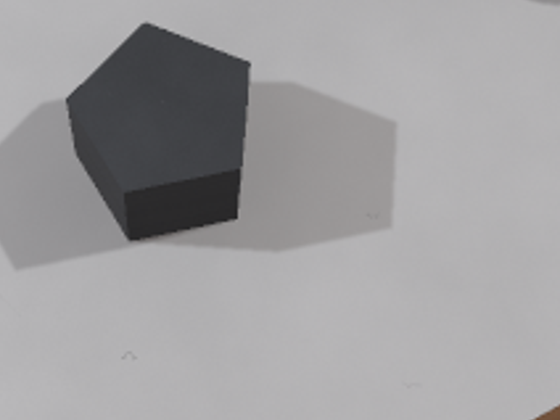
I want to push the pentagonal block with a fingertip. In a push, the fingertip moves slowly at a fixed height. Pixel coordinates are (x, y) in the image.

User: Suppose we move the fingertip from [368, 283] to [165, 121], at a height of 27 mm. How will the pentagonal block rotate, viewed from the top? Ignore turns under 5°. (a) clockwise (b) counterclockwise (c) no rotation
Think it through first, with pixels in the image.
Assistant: In the image, it goes mostly left.
The center of mass is at [166, 135]. Projected to the push's height, it's at [165, 121].
The push's line passes through the center of mass.
Pushing left, through the center of mass, slides it with almost no turn.
Answer: c
